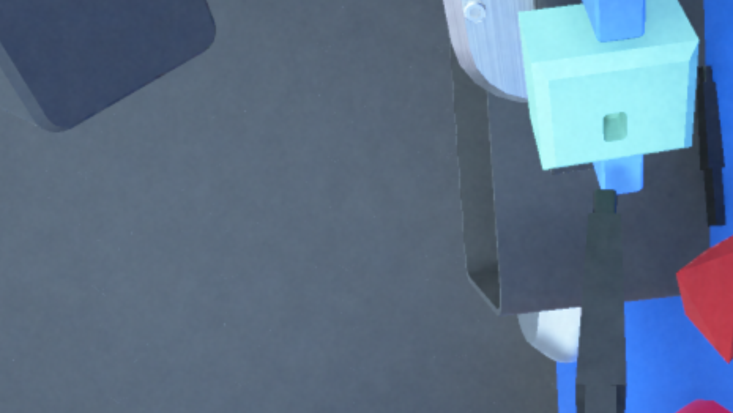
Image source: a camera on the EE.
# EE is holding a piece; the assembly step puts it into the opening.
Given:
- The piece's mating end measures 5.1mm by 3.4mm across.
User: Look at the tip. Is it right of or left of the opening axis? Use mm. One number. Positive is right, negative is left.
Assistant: -5
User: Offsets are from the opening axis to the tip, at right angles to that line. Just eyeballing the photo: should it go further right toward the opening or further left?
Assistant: It should go further right.
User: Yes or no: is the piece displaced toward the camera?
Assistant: No
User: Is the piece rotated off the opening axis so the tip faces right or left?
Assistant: right
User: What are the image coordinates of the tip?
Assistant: x=605, y=200
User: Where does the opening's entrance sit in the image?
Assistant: x=615, y=127
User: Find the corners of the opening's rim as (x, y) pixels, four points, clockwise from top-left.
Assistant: x=602, y=114, x=627, y=111, x=627, y=139, x=603, y=142
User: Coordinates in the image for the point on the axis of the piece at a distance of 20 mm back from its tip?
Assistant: x=602, y=304
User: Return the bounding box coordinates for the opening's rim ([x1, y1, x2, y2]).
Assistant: [602, 111, 627, 142]
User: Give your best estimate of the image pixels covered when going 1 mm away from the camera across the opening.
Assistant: 5.1
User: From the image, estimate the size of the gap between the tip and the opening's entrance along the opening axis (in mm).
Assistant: 9
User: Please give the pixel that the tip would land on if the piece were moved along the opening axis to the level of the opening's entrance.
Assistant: x=593, y=164
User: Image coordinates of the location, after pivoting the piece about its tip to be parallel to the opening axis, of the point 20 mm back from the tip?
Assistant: x=636, y=300
